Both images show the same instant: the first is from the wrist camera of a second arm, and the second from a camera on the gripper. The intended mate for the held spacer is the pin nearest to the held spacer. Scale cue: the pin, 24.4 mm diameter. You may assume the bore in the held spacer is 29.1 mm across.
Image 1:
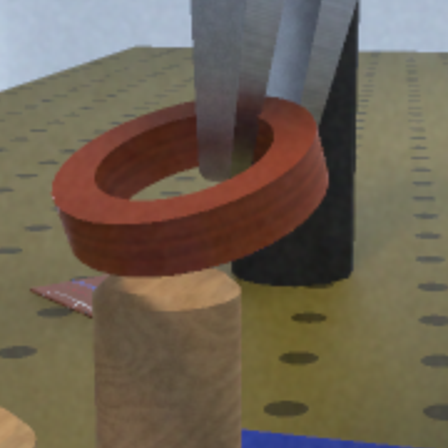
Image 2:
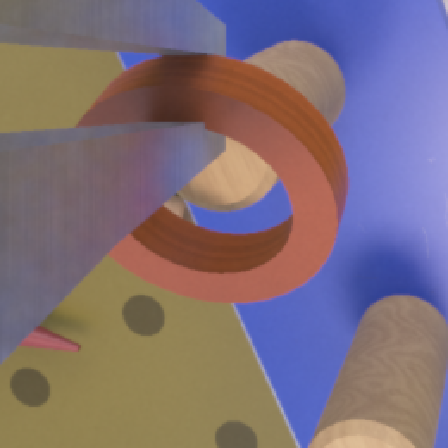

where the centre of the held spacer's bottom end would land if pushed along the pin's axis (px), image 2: (246, 144)
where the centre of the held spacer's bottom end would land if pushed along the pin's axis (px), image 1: (200, 283)

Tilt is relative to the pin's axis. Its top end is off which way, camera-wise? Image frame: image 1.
Toward the camera.

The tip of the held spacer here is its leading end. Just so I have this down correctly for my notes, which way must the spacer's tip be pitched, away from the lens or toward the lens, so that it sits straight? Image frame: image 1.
Toward

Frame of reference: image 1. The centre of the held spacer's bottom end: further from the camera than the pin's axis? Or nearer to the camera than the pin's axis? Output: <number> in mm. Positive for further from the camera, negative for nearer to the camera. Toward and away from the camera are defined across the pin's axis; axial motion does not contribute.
-3.3

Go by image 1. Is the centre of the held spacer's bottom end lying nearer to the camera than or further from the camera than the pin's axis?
nearer
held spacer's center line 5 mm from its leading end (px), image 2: (209, 185)
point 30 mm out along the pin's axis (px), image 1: (164, 99)
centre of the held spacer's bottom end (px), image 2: (219, 166)
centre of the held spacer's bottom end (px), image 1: (199, 205)
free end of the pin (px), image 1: (166, 279)

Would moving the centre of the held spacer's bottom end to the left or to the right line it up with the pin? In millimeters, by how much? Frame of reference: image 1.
5.5 mm left

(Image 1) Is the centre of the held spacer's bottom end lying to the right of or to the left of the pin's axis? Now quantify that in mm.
5.5 mm right
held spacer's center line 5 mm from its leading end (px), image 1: (191, 178)

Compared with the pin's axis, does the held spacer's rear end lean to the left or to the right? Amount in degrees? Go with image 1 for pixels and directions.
14.3 degrees left
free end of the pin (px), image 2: (212, 151)
